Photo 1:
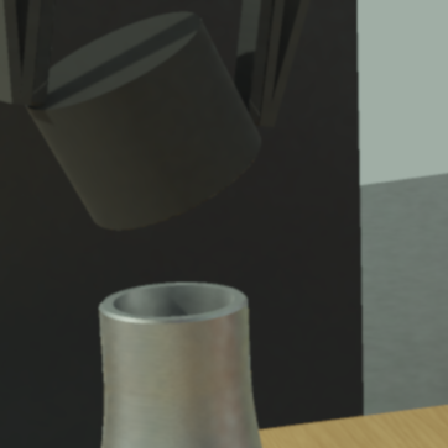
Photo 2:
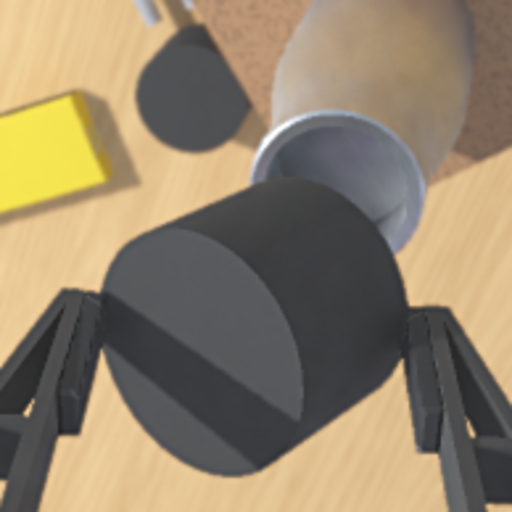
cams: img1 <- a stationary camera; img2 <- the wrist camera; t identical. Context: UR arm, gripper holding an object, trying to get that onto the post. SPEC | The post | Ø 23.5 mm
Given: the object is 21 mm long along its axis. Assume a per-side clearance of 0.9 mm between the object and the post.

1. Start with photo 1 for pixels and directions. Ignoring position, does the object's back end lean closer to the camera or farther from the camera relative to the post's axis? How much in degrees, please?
Closer, 12°
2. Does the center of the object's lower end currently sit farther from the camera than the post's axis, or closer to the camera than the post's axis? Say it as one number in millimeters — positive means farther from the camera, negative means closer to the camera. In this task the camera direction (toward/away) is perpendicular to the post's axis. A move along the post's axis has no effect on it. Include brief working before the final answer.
Photo 1: leading end at (177, 177), post at (174, 300)
Photo 2: leading end at (307, 291), post at (335, 194)
Let g be the gap along the axis, d the offset away from photo 1's camera, and s the offset to the right in photo 1
s ≈ 1.6 mm
In photo 1 it looks 19.0 mm out along the axis: 0.96 g + 0.26 d = 19.0
In photo 2 it looks 12.0 mm out along the axis: 0.4 g - 0.89 d + 0.22 s = 12.0
Solving: g = 20.8 mm, d = -3.7 mm
Answer: -3.7
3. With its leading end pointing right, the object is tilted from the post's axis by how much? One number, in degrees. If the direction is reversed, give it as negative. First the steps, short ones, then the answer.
Leading end at (177, 177)
20 mm back along its center line: (115, 65)
If it were straight, that would be at (171, 47)
The difference has a component of 55.7 px left
At about 6.86 px/mm, that's 55.7 / 6.86 = 8.1 mm
Its back end leans asin(8.1 / 20) = 24° that way, so its leading end points right
Answer: 24
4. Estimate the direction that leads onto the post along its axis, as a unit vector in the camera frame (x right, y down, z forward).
[-0.01, 0.96, 0.27]
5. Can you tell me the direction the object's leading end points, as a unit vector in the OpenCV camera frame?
[0.35, 0.79, 0.50]
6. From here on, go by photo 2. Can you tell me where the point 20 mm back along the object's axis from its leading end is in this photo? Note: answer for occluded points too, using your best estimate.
(200, 351)
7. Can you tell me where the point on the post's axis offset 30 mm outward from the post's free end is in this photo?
(300, 296)
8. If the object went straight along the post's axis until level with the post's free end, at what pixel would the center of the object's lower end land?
(330, 222)
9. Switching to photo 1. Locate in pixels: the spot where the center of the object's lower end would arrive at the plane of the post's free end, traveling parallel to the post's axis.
(184, 306)
